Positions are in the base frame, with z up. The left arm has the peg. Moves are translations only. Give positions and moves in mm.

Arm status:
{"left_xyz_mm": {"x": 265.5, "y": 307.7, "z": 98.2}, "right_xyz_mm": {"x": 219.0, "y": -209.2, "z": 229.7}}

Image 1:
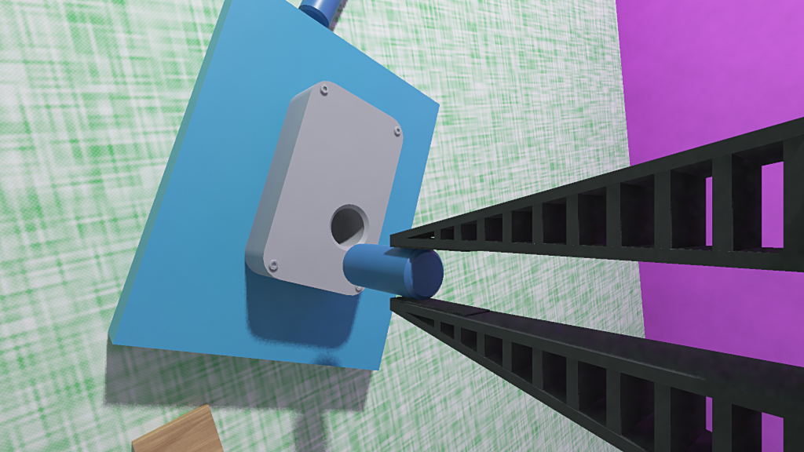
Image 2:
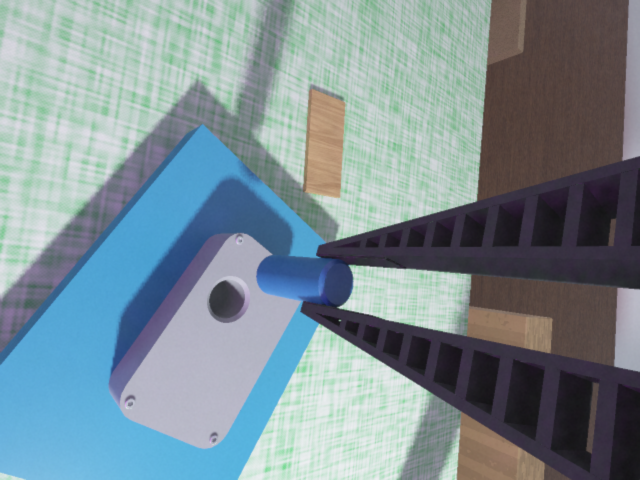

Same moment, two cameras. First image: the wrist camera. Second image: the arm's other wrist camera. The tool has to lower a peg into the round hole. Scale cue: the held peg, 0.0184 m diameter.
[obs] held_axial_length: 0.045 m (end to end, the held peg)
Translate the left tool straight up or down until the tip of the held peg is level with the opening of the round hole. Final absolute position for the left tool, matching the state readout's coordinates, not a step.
{"x": 265.5, "y": 307.7, "z": 79.2}
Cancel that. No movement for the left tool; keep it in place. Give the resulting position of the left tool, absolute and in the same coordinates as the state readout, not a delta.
{"x": 265.5, "y": 307.7, "z": 98.2}
